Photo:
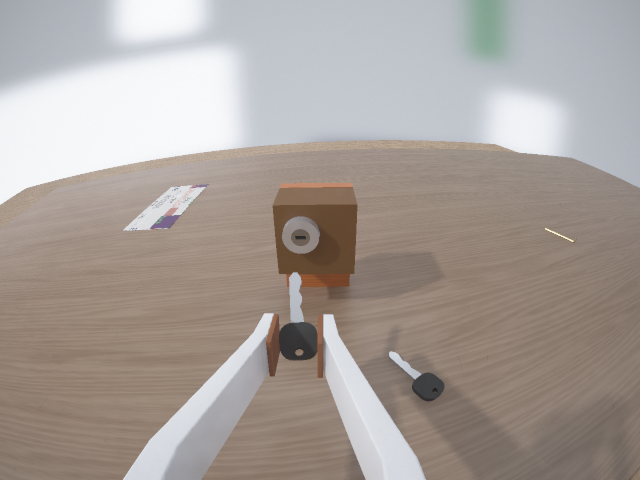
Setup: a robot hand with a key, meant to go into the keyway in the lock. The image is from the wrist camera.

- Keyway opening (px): (300, 237)
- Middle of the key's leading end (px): (295, 273)
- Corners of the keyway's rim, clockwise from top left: (295, 236), (305, 236), (305, 239), (295, 239)
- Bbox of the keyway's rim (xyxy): [295, 236, 305, 239]
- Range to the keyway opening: 20.1 cm
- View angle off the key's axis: 63°
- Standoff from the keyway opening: 41 mm
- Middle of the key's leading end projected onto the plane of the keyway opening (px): (300, 237)
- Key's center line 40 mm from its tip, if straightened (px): (288, 324)
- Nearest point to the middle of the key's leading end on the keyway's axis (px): (295, 273)

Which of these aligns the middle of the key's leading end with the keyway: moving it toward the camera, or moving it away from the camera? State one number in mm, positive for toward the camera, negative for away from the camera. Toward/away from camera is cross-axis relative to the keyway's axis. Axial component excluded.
0

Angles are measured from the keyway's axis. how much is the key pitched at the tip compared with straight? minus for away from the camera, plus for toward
+27°

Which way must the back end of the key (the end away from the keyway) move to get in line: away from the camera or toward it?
Toward it

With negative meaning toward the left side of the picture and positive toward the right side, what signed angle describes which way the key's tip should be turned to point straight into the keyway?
+9°

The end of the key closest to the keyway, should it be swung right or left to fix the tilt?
It should be swung right.

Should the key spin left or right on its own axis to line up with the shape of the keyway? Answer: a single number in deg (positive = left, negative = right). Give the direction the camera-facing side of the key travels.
1
